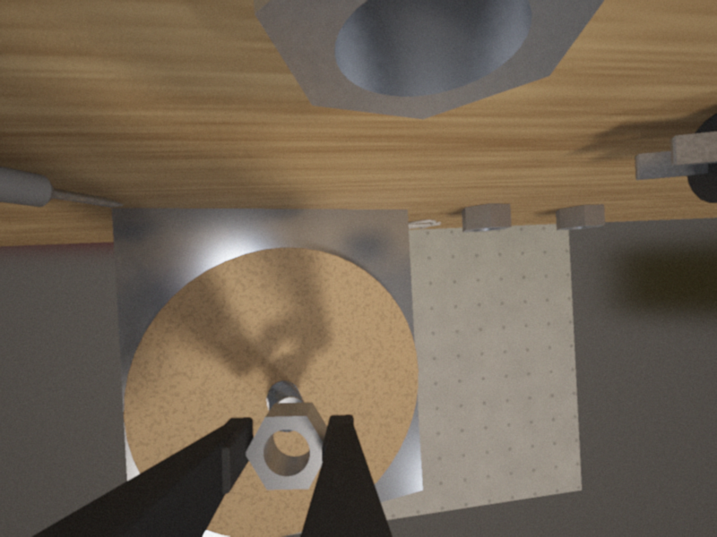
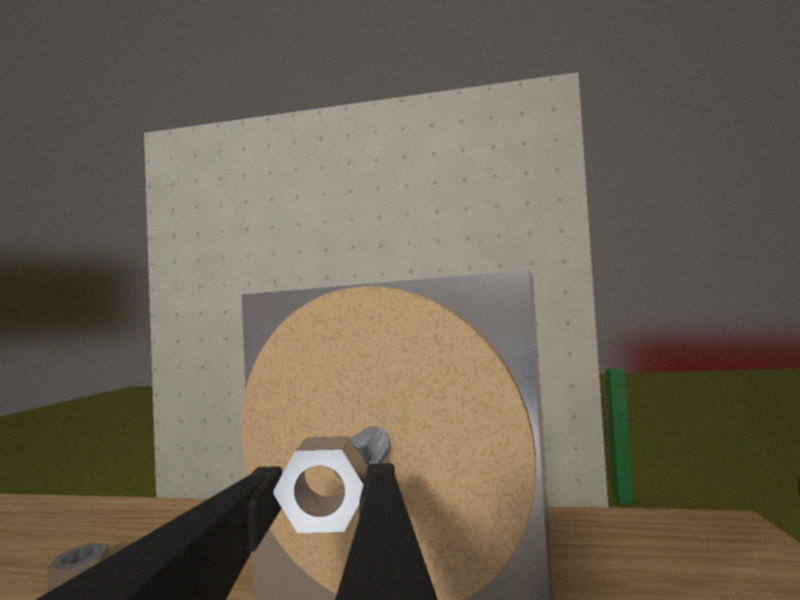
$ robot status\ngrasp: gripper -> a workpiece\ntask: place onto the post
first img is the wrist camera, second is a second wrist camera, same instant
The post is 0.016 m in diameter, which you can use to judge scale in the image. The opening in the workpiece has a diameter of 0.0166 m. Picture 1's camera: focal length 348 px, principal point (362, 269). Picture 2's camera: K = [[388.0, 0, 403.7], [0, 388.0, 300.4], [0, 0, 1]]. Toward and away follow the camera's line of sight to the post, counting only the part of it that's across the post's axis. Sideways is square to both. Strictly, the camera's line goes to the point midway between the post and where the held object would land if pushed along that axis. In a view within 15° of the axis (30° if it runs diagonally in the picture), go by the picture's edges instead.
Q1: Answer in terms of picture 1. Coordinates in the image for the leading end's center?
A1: (294, 435)

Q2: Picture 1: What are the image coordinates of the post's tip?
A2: (289, 414)

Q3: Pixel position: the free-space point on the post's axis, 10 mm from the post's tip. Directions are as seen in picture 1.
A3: (292, 424)

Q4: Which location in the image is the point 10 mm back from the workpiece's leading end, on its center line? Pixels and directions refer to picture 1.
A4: (288, 447)

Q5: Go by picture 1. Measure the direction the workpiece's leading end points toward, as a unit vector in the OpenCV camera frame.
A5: [0.01, 0.01, 1.00]

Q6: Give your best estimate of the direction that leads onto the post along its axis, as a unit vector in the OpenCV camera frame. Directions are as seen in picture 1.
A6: [-0.33, 0.01, 0.94]

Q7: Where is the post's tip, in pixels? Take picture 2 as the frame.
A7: (348, 464)

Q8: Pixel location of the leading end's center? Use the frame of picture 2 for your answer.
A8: (328, 472)

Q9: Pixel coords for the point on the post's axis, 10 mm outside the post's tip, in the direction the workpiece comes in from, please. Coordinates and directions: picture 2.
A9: (334, 475)

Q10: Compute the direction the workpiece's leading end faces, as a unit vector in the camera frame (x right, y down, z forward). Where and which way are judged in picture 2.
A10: [0.01, 0.01, 1.00]

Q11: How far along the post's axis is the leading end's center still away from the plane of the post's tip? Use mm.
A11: 14.2 mm

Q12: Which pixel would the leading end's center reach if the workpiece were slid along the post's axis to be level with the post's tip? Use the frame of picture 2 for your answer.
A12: (348, 457)

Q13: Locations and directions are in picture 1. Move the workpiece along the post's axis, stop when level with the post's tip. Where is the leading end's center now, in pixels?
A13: (289, 420)

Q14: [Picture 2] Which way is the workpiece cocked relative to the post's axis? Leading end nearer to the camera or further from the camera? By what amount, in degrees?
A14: further, 16 deg

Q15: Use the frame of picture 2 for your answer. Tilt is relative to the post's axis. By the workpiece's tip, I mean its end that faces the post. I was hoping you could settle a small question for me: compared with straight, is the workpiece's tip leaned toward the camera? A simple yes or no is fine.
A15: No

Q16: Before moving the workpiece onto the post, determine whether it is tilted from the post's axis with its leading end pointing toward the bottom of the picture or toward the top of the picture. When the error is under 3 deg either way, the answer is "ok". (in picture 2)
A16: up

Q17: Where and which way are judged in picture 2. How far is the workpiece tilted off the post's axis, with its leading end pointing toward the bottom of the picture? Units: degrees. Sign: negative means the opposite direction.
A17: -13
